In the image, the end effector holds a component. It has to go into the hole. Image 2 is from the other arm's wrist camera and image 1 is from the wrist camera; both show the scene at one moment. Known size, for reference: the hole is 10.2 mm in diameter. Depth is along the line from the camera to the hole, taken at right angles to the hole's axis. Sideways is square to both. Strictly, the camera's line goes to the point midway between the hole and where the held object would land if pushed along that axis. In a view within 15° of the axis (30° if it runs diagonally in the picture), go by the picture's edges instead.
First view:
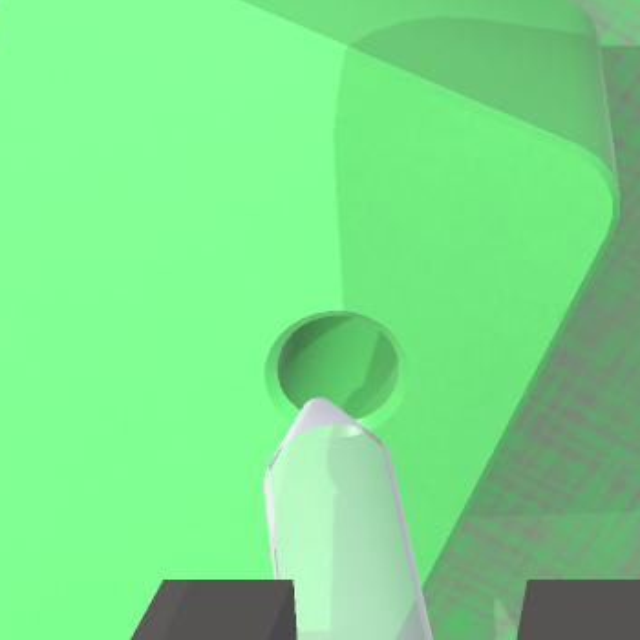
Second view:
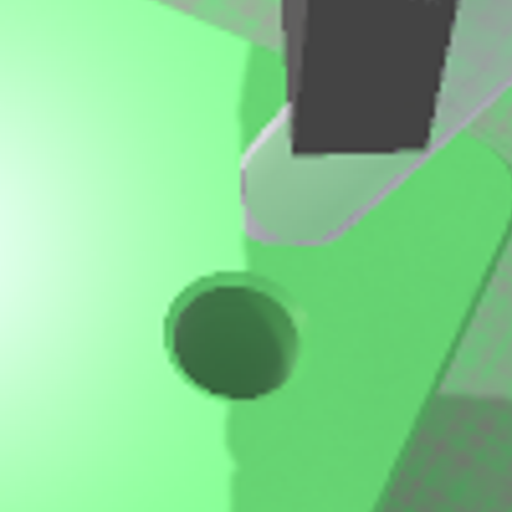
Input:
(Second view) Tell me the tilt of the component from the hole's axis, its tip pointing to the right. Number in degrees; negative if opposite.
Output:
-13
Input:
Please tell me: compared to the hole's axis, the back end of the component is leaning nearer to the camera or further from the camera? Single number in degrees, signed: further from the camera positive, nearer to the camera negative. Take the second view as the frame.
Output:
-2
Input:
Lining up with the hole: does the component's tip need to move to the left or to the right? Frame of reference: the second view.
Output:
Right
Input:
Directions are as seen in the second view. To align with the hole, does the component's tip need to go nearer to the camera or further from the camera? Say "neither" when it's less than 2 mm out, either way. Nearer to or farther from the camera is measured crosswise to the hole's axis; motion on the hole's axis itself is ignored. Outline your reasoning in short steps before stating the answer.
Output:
The second view: tip at x=258, y=227, hole at x=238, y=337
The first view: tip at x=317, y=410, hole at x=337, y=374
Let g be the gap along the axis, d the offset away from the second view's camera, and s the offset to the right in the second view
s ≈ -1.2 mm
In the second view it looks 8.4 mm out along the axis: 0.44 g + 0.9 d + 0.01 s = 8.4
In the first view it looks 2.8 mm out along the axis: 0.5 g - 0.86 d + 0.07 s = 2.8
Solving: g = 11.9 mm, d = 3.5 mm
So: Nearer
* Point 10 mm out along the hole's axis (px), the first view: x=323, y=439
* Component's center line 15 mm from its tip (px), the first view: x=339, y=538
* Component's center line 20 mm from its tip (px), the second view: x=369, y=116
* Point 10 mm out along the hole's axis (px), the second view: x=257, y=282
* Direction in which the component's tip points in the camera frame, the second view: [-0.16, 0.33, 0.93]
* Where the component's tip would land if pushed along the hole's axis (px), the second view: x=236, y=295
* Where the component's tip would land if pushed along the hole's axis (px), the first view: x=334, y=335
